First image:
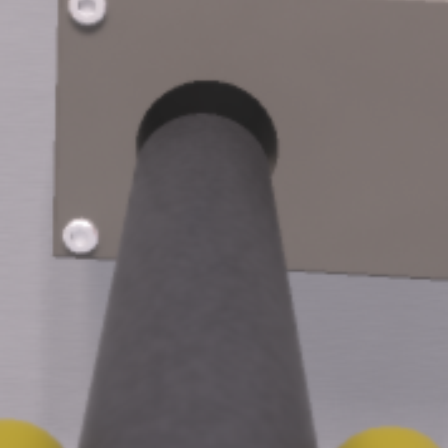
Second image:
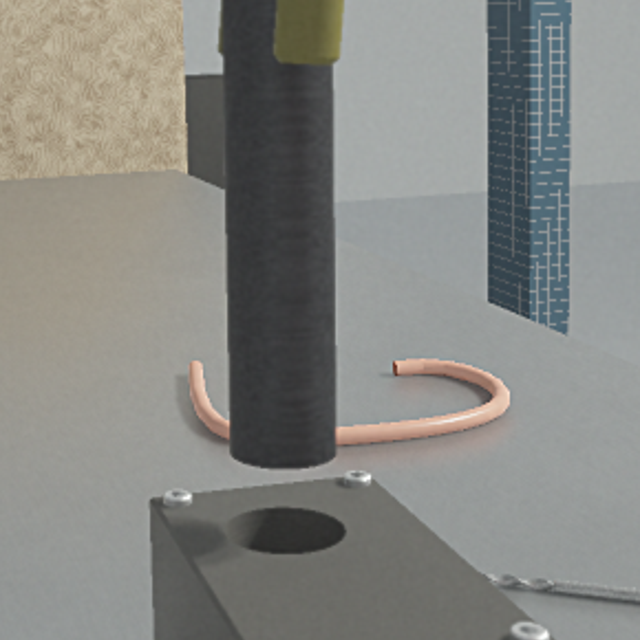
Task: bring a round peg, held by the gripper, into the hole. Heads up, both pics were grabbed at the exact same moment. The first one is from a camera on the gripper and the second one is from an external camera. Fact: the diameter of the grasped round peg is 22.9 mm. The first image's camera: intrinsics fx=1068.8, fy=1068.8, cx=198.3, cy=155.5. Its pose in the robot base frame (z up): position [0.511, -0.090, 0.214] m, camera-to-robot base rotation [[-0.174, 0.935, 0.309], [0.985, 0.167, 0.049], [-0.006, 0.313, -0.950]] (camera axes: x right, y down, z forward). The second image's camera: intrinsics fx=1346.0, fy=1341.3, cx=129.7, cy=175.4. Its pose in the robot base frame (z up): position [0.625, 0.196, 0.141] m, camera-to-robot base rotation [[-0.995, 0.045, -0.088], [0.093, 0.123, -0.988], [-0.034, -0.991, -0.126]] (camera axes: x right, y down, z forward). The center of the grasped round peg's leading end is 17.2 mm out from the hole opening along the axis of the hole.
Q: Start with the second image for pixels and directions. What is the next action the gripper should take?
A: It's lined up and straight, so push it straight in.
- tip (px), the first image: (202, 179)
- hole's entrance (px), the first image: (206, 149)
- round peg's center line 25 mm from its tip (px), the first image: (201, 234)
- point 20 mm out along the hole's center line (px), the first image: (207, 186)
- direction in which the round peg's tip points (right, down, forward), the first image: [0.01, -0.31, 0.95]
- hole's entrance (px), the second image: (284, 529)
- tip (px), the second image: (283, 451)
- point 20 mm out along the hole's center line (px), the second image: (282, 440)
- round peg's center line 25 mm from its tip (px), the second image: (281, 338)
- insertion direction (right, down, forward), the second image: [0.03, 0.99, 0.13]
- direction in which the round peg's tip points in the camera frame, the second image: [0.03, 0.99, 0.12]
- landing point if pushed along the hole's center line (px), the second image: (284, 528)
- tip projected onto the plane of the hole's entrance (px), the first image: (202, 147)
